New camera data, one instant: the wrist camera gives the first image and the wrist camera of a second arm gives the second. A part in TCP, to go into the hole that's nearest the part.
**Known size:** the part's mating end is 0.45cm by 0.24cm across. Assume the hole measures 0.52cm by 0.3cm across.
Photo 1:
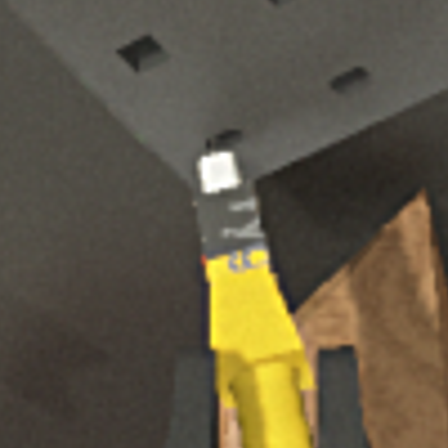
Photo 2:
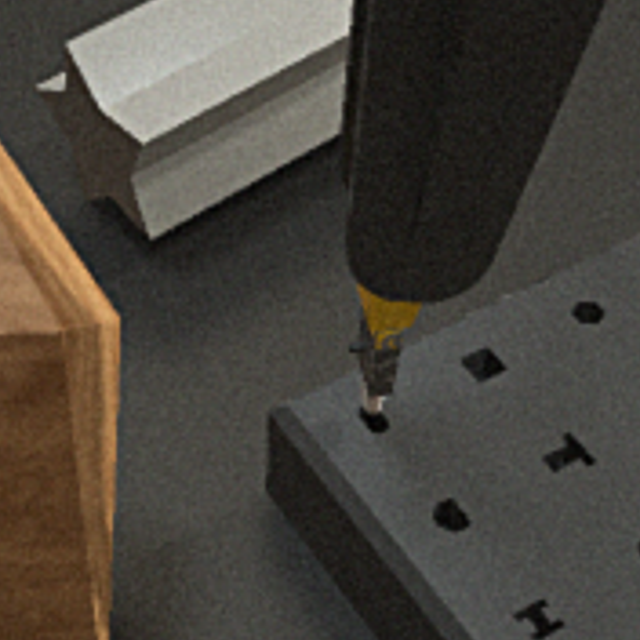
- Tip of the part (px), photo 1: [217, 160]
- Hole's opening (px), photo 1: [225, 140]
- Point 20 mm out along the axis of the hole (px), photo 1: [235, 266]
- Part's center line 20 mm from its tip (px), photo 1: [243, 285]
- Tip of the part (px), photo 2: [370, 399]
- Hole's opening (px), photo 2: [373, 419]
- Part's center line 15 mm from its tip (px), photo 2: [381, 331]
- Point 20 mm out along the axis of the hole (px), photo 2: [384, 317]
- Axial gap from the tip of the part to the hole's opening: 2.8 mm
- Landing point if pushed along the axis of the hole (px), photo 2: [369, 412]
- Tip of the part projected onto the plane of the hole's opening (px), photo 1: [216, 144]
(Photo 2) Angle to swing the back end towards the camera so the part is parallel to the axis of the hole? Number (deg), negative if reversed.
-5
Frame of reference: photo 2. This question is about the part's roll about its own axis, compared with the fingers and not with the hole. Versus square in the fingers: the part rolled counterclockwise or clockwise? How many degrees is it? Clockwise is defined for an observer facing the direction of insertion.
Hard to tell from this view: somewhere between 8° clockwise and 21° counterclockwise. A closer look or another angle would help.
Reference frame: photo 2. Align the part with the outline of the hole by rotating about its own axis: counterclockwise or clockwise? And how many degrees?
Can't tell exactly from this view: probably between 10° counterclockwise and 39° counterclockwise. A closer look or another angle would help.
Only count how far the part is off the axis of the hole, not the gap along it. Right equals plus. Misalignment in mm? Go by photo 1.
-1.2 mm
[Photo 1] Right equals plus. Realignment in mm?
1.2 mm
